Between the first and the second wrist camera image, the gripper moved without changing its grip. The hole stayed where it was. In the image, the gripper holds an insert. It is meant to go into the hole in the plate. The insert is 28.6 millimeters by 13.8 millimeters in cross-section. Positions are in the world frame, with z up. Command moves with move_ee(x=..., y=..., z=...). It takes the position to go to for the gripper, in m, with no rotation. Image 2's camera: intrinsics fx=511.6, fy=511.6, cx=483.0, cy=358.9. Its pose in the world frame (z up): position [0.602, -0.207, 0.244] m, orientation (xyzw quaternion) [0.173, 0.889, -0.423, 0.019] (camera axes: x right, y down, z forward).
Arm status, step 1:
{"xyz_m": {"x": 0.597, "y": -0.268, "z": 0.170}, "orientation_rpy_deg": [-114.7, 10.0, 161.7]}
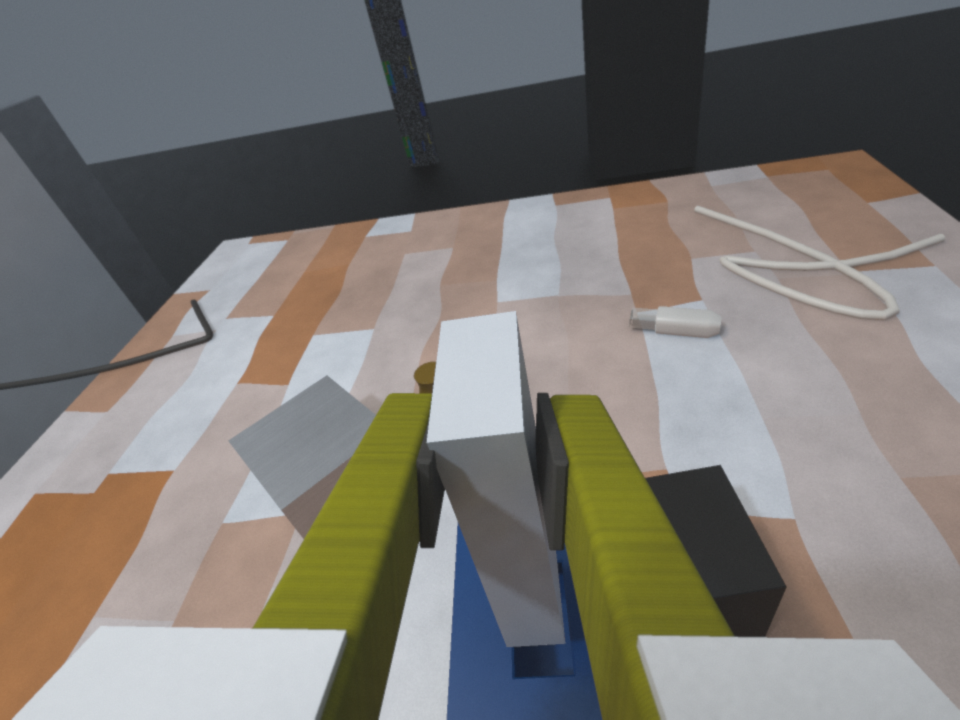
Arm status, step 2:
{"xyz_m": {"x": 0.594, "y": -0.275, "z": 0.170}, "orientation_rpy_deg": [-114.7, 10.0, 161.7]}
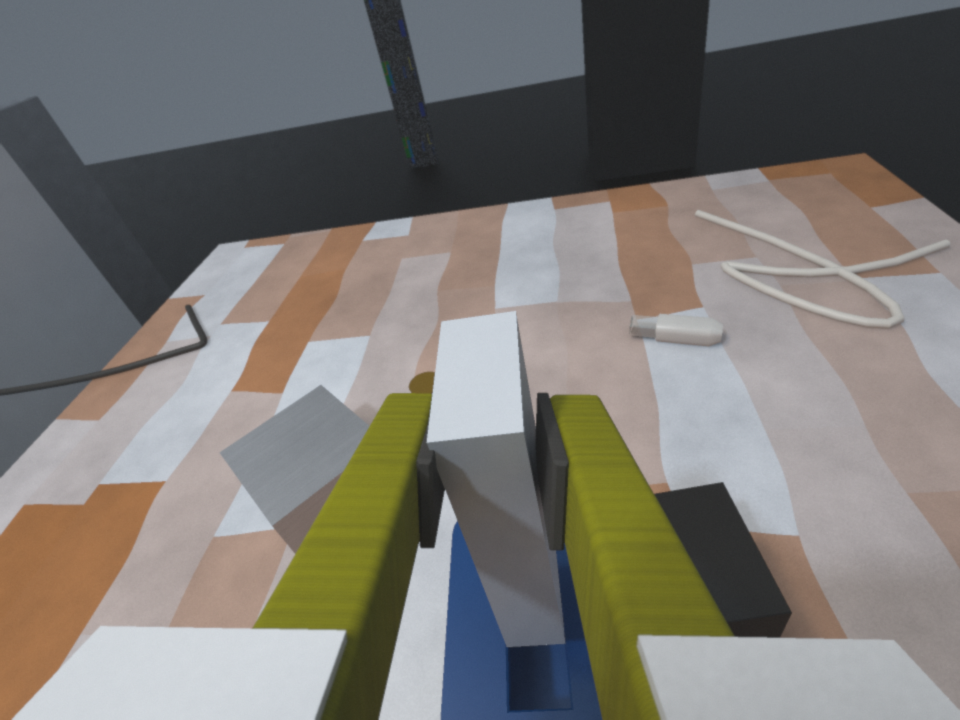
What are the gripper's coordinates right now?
{"x": 0.594, "y": -0.275, "z": 0.170}
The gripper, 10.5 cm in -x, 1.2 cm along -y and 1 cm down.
move_ee(x=0.489, y=-0.287, z=0.160)
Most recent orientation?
[-114.7, 10.0, 161.7]
